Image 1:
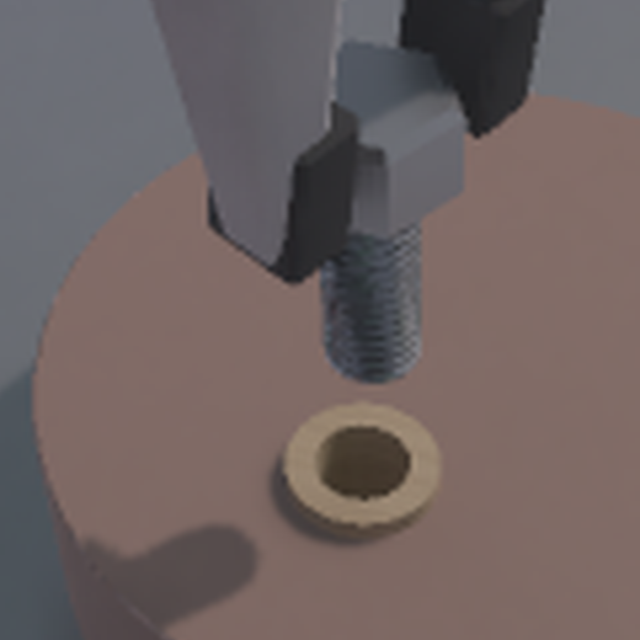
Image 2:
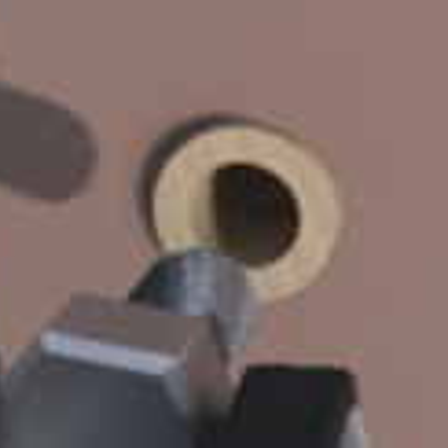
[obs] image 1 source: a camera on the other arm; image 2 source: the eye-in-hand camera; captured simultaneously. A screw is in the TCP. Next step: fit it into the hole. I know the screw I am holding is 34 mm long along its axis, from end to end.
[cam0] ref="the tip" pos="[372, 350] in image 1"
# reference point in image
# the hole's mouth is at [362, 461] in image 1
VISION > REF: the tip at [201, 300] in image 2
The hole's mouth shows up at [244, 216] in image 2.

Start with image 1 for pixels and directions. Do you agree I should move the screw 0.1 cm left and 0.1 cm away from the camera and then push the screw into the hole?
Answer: Yes. It's already straight, so go ahead.
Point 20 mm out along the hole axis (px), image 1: [359, 337]
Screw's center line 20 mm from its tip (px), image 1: [368, 207]
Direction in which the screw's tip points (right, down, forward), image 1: [0.13, 0.74, 0.66]
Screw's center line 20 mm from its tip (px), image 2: [143, 383]
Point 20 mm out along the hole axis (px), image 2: [199, 281]
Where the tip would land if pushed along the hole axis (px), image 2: [243, 235]
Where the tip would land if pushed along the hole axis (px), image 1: [375, 471]
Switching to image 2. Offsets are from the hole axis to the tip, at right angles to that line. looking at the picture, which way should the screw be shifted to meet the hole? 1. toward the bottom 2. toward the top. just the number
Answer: 2
